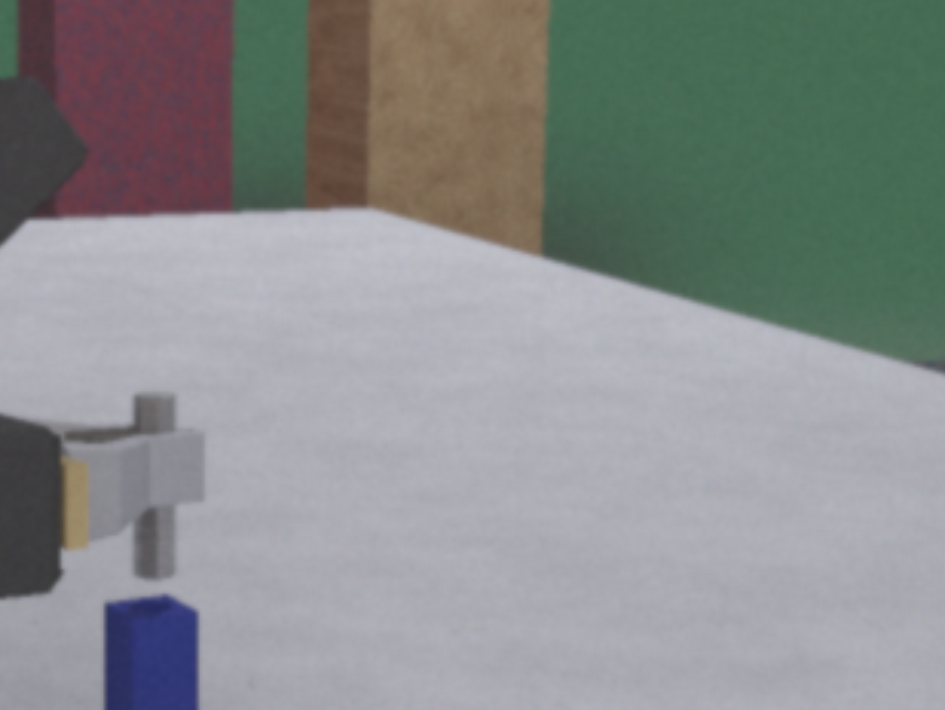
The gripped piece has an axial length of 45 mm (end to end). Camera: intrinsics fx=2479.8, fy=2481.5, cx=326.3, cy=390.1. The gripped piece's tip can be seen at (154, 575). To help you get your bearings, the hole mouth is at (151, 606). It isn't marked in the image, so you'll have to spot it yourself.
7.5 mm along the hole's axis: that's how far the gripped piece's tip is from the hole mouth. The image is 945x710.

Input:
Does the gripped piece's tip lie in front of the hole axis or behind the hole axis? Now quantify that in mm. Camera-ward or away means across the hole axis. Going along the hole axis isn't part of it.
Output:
Hard to tell from this view: somewhere between 6.0 mm in front and 6.0 mm behind. I'd look again from closer, or from another side.

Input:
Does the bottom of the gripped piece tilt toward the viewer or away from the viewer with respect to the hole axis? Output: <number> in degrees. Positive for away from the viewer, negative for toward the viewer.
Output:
-4

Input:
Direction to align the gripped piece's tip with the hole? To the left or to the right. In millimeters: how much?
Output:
Left, 0.8 mm
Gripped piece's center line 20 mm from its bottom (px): (154, 495)
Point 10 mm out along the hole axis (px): (151, 567)
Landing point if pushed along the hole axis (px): (154, 605)
